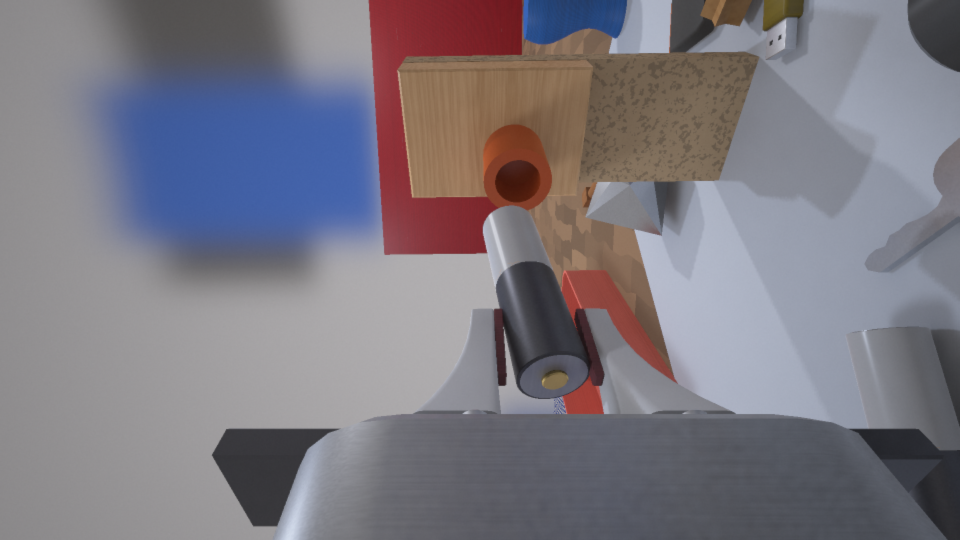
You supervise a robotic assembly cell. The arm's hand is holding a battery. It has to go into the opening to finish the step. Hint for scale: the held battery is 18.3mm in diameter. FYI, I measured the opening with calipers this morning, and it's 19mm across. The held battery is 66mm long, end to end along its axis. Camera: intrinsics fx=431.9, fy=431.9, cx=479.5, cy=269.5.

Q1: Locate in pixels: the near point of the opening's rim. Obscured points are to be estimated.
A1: (515, 160)

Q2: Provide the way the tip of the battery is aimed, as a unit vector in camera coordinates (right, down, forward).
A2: [-0.12, -0.63, 0.77]

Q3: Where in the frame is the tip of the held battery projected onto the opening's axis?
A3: (524, 222)

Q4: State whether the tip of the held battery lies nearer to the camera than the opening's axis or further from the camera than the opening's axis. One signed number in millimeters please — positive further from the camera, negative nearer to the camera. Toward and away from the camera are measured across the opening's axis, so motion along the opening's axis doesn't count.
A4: 1

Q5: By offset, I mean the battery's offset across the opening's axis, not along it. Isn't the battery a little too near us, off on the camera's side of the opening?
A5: No

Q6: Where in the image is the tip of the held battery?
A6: (508, 227)

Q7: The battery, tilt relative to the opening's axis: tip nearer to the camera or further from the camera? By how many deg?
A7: 5° nearer

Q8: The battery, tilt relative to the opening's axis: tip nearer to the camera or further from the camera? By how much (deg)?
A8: 5° nearer

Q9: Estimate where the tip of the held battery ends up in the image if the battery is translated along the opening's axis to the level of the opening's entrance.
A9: (503, 186)

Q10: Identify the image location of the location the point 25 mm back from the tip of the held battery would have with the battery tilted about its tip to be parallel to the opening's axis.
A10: (512, 268)

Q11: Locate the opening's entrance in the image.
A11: (517, 181)

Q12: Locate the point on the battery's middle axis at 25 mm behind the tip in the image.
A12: (521, 271)

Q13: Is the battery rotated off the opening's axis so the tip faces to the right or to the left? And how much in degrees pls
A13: 6° left

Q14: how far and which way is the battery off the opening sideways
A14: 6 mm left

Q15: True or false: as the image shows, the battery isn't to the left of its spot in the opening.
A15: False
